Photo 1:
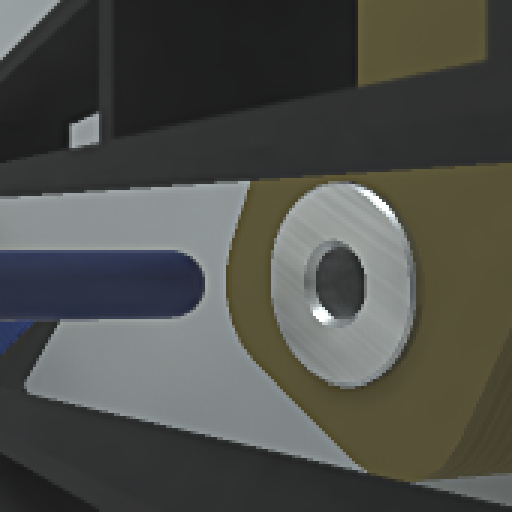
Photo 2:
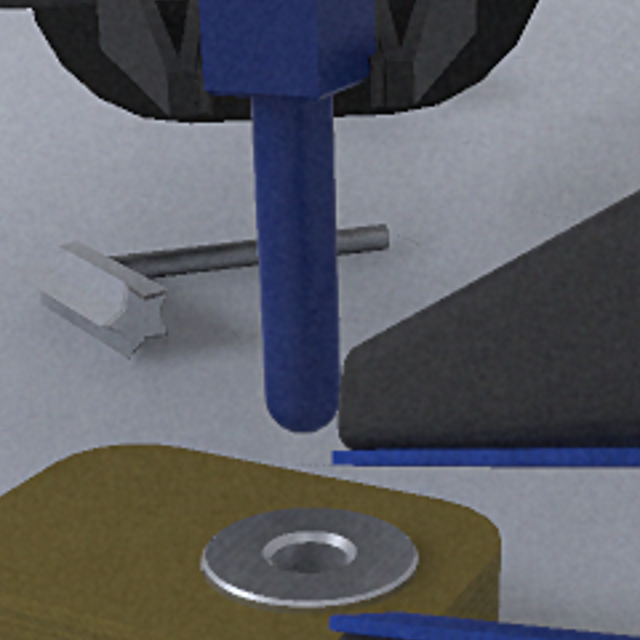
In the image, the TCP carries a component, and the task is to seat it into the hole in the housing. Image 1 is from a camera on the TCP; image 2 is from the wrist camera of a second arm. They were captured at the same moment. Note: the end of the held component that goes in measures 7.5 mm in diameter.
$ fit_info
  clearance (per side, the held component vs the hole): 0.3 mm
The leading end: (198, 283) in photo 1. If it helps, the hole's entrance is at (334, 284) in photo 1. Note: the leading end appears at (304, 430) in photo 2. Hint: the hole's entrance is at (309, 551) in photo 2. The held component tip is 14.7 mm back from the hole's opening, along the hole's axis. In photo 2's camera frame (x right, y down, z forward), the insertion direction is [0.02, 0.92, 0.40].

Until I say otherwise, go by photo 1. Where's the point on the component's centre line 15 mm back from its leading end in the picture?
(72, 284)
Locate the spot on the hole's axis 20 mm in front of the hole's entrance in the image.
(170, 290)
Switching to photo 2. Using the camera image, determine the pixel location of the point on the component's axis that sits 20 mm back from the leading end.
(296, 232)
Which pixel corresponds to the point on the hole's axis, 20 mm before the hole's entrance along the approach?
(307, 369)
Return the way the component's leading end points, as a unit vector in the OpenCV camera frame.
[0.05, 0.92, 0.39]
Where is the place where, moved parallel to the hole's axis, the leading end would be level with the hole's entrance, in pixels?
(306, 564)
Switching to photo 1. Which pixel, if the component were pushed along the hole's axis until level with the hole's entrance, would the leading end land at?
(315, 279)
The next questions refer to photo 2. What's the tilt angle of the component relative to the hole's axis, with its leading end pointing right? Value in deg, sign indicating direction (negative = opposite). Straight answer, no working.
1
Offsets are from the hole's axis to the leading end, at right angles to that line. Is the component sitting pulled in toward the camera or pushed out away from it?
Pulled in toward the camera, 2.9 mm.
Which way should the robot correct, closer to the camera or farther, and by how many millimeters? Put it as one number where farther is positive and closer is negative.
+2.9 mm
